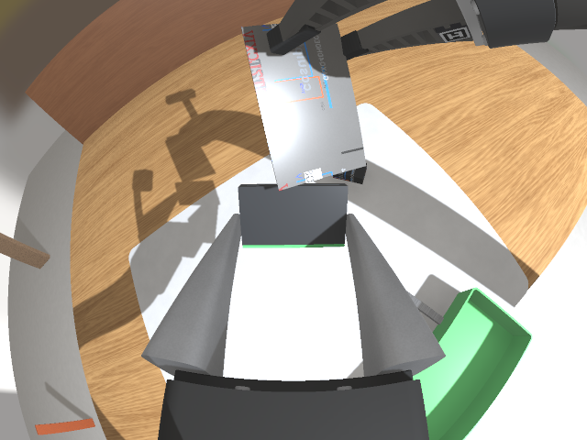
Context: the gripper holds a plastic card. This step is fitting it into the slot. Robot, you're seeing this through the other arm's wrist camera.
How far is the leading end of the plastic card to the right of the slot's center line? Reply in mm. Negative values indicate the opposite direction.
+18

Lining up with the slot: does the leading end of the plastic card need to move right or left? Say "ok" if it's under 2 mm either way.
Left

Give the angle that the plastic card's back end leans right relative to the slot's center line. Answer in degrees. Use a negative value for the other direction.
-11

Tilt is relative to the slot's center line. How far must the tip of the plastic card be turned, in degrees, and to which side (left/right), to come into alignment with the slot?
11 degrees, left

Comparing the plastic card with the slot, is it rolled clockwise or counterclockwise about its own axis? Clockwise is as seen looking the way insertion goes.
Counterclockwise

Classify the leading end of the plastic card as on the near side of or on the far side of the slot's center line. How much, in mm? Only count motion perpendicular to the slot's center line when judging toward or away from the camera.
Unclear from this view: probably between 18 mm to the near side and 5 mm to the near side. A closer look or another angle would help.

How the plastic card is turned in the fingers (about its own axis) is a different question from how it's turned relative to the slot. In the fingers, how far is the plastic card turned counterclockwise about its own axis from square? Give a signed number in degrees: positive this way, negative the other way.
-23

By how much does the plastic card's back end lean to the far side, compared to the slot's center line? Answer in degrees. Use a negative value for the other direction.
-4

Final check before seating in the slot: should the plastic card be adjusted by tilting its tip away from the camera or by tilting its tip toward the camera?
It should be adjusted by tilting its tip 4° toward the camera.
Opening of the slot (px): (293, 184)
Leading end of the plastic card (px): (325, 177)
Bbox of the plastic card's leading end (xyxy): [281, 166, 364, 190]
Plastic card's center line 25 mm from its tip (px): (317, 131)
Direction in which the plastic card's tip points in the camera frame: [0.21, 0.91, 0.36]
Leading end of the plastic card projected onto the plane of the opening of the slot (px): (325, 187)
